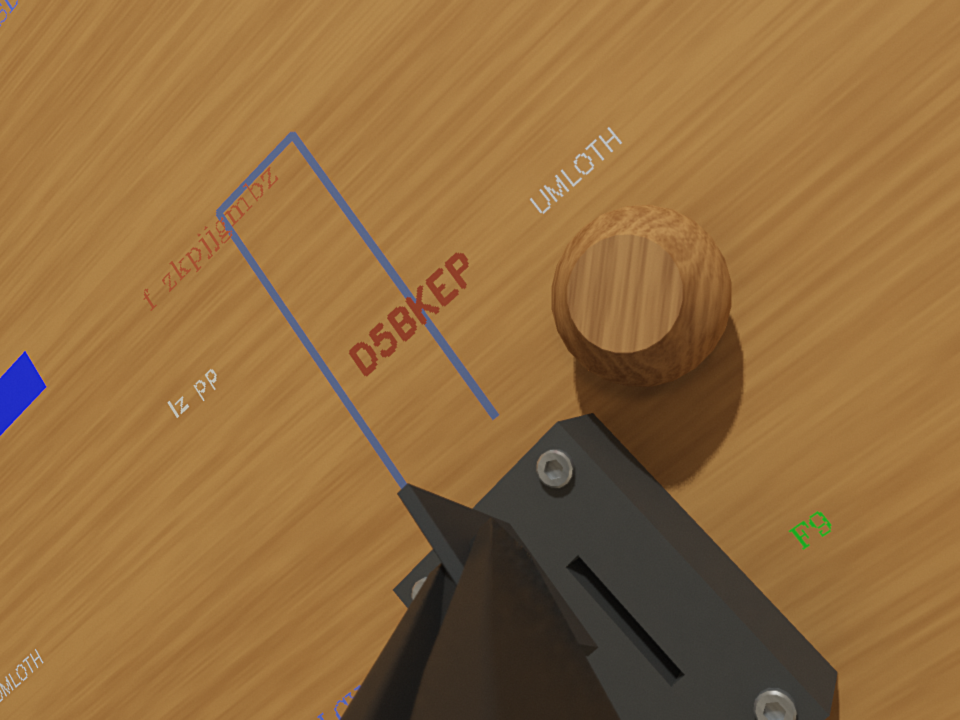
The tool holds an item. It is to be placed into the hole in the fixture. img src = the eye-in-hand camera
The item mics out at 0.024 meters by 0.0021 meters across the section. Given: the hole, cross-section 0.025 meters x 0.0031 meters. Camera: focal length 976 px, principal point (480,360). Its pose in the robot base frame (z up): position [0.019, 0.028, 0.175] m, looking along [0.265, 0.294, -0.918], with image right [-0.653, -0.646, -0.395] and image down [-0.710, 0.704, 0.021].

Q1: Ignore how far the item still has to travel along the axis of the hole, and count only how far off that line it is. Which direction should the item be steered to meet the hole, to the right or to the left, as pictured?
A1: It should be steered to the right.
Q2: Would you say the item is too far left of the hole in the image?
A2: Yes
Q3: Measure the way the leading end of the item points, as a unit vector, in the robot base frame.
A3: [-0.29, 0.17, -0.94]
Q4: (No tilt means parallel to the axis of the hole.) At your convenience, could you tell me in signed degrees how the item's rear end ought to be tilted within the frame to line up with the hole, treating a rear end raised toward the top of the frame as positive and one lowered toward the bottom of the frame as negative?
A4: -19°
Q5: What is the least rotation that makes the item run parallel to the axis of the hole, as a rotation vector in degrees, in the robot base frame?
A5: [-10, -17, 0]
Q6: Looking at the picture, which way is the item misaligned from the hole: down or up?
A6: Up
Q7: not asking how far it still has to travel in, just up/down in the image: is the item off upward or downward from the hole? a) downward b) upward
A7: b
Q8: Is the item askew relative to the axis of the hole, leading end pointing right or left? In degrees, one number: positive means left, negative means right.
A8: -5
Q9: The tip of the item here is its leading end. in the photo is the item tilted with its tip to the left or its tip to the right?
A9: right
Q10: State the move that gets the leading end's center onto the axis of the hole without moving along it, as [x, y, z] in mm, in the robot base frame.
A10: [-11.3, -0.4, 0.0]
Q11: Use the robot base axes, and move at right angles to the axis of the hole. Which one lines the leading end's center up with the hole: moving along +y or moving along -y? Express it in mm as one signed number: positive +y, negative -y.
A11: -0.4
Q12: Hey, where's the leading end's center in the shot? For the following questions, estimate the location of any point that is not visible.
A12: (547,587)
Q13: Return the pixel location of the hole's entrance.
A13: (623,619)
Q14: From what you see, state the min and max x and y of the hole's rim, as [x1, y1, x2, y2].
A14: [565, 554, 684, 686]
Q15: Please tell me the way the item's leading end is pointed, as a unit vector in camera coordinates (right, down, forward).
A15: [0.45, 0.31, 0.84]
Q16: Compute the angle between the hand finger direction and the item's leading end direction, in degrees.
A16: 41
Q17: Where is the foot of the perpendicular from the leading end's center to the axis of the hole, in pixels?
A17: (600,643)
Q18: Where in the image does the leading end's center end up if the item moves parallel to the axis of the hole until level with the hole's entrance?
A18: (575,568)
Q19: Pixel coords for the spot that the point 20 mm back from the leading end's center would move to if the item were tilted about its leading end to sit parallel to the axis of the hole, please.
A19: (498,622)
